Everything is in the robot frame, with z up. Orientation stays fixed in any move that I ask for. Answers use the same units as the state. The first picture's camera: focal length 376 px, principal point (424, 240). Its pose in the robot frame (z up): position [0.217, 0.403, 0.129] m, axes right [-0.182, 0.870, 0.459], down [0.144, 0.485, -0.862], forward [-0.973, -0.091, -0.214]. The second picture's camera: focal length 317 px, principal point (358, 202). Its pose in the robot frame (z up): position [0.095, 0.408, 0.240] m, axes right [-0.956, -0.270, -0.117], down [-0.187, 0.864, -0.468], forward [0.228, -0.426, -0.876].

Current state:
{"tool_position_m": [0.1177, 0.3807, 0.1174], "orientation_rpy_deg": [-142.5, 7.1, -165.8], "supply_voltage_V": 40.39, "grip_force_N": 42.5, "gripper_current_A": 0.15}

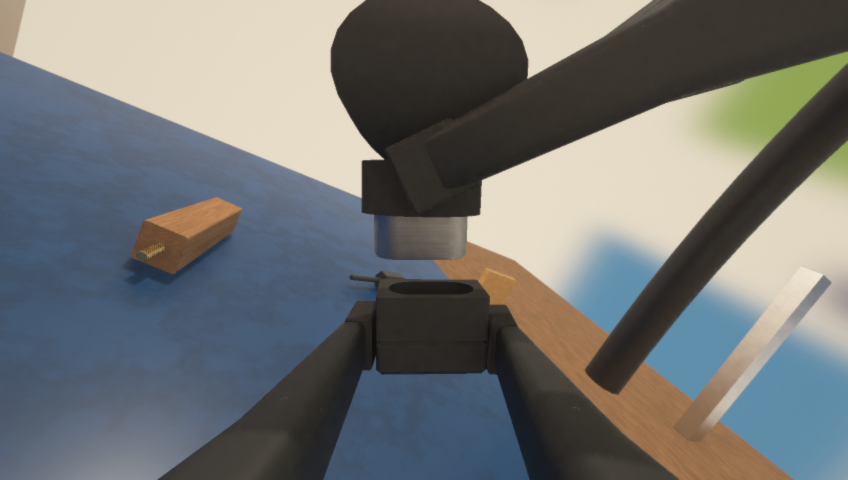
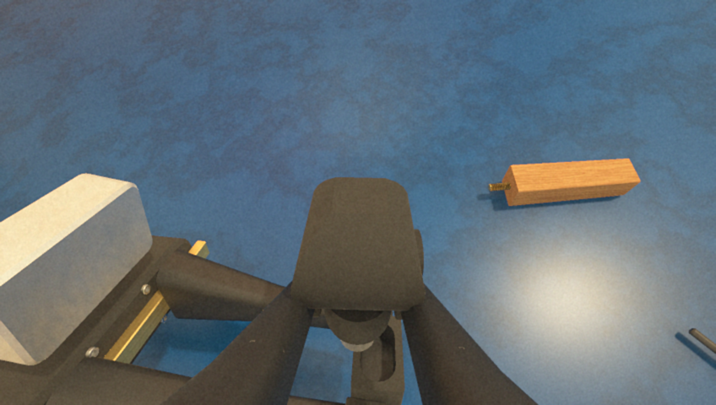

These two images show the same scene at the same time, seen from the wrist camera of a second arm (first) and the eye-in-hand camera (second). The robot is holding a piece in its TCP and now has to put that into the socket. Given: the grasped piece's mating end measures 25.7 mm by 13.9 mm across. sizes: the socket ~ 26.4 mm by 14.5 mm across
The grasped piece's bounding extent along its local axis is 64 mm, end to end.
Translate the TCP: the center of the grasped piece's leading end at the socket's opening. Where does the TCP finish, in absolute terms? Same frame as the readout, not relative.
[0.1079, 0.3876, 0.1075]
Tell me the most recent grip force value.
42.5 N
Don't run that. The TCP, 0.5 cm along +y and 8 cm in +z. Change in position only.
[0.0000, 0.0050, 0.0800]
